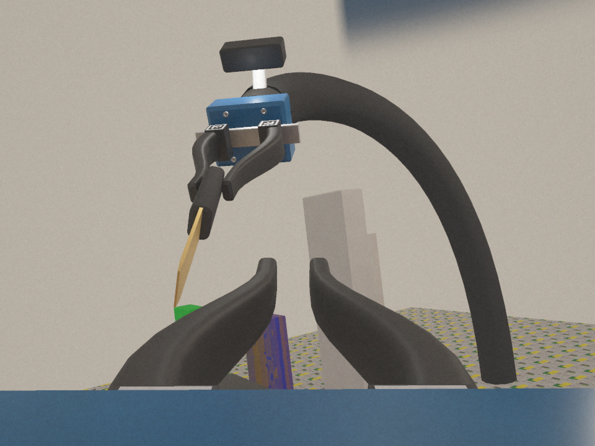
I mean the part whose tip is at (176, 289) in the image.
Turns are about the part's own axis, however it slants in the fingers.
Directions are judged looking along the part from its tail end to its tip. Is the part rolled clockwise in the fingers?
no
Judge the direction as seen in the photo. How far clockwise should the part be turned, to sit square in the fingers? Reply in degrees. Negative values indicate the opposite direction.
-17
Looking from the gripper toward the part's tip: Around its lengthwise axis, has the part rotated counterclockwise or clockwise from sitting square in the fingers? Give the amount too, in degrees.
counterclockwise, 17 degrees
